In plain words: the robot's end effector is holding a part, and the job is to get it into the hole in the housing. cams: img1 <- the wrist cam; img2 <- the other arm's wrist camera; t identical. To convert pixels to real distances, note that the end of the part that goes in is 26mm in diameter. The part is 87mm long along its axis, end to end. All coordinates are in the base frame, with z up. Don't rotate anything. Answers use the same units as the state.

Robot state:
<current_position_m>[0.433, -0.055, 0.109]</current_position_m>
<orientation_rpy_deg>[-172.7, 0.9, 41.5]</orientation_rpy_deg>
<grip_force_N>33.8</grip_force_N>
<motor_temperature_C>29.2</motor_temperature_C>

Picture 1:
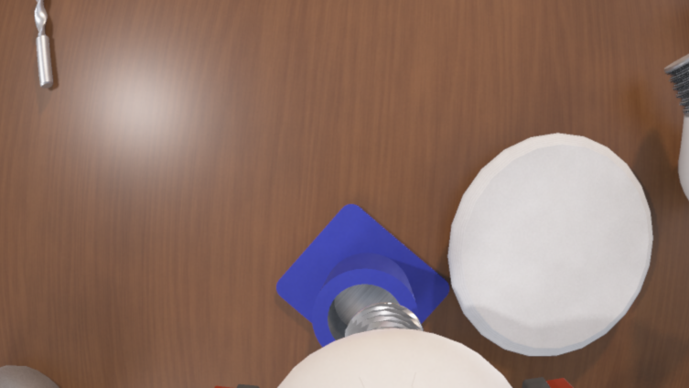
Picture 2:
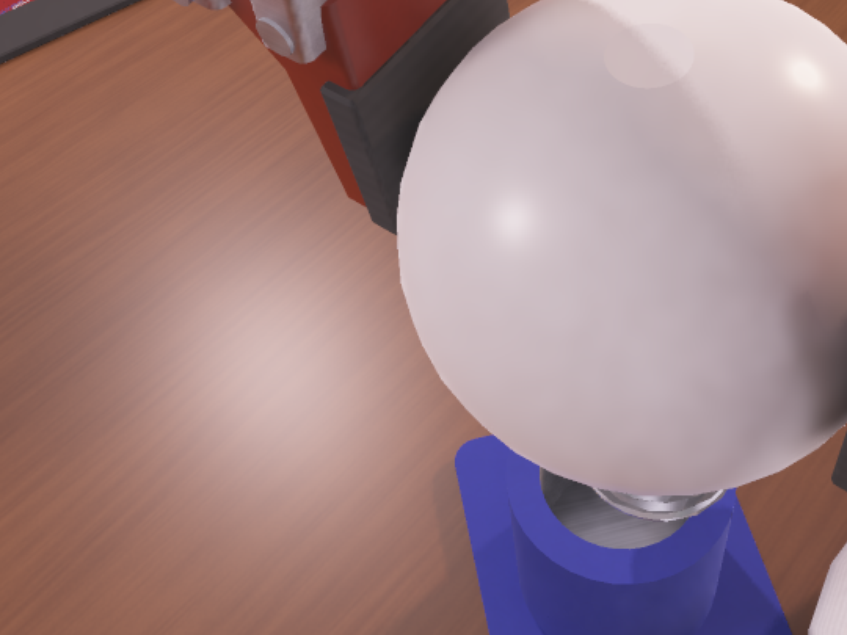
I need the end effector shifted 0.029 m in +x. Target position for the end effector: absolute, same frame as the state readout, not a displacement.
[0.462, -0.055, 0.109]
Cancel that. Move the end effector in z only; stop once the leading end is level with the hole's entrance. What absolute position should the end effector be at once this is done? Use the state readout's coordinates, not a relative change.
[0.433, -0.055, 0.092]
